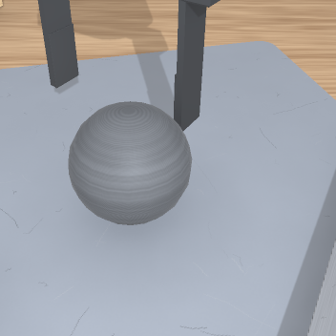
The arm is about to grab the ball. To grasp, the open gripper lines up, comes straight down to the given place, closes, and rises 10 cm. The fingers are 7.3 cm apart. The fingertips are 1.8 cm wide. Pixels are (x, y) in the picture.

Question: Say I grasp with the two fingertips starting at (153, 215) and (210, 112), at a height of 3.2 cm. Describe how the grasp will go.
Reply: It slips out of the fingers as they lift.
